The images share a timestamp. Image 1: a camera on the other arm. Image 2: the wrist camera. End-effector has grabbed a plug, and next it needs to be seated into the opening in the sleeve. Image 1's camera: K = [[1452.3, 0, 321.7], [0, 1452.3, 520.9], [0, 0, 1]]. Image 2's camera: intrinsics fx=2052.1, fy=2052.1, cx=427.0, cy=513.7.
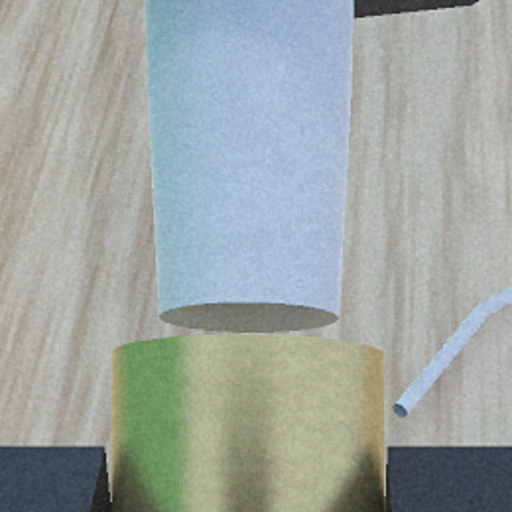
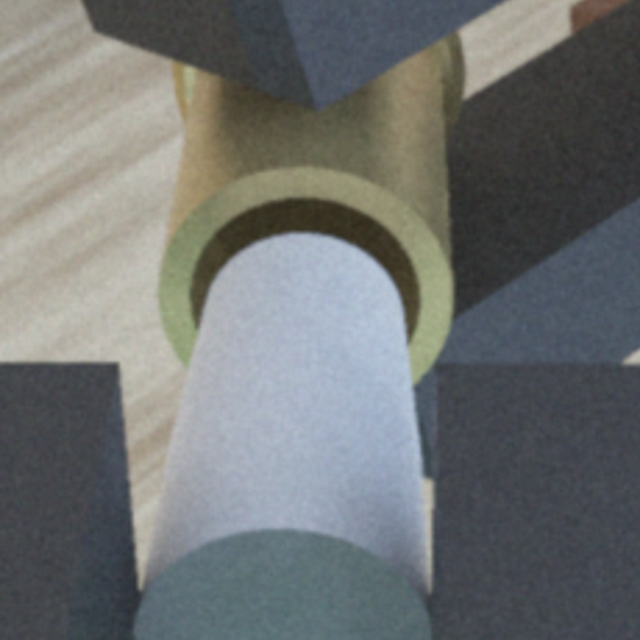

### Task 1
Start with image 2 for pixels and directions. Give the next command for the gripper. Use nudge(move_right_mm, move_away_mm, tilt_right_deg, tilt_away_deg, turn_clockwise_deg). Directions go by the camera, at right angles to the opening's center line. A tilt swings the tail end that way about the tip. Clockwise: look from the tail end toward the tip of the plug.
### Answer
nudge(0.0, 0.0, 0, 0, 0)
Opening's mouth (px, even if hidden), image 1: [248, 355]
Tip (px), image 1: [249, 318]
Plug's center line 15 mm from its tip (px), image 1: [249, 43]
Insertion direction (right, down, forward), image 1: [0.00, 1.00, -0.03]
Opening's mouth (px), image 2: [305, 301]
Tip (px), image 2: [304, 322]
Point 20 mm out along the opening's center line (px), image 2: [290, 541]
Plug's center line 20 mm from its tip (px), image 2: [288, 570]
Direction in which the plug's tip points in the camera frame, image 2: [-0.02, -0.59, 0.81]
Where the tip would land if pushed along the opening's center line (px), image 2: [305, 301]
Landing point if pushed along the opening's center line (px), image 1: [248, 355]
